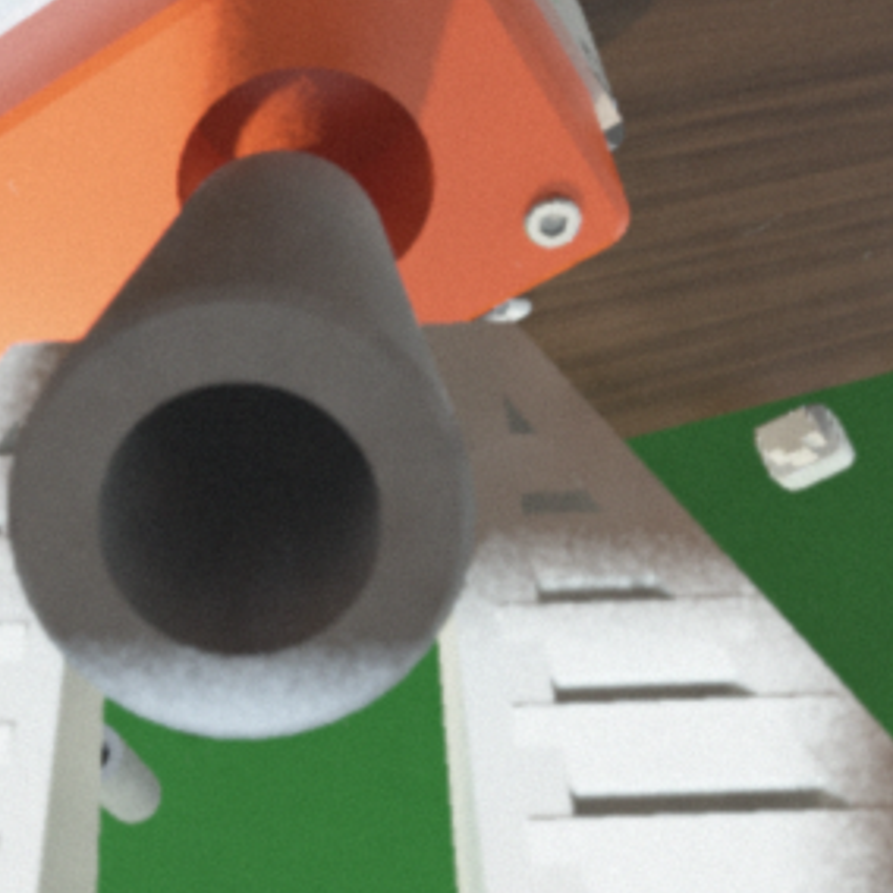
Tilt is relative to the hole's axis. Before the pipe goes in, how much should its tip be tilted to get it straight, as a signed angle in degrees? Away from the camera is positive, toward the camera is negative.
-23.4°
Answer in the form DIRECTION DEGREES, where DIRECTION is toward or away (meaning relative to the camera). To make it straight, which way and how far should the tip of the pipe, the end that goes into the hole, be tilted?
toward 23.4
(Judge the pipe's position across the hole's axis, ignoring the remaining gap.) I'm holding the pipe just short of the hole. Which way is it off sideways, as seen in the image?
Left.
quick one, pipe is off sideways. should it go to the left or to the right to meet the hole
to the right
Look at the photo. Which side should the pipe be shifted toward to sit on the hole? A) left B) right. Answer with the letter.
B
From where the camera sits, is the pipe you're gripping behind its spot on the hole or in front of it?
Behind
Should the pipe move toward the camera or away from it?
toward
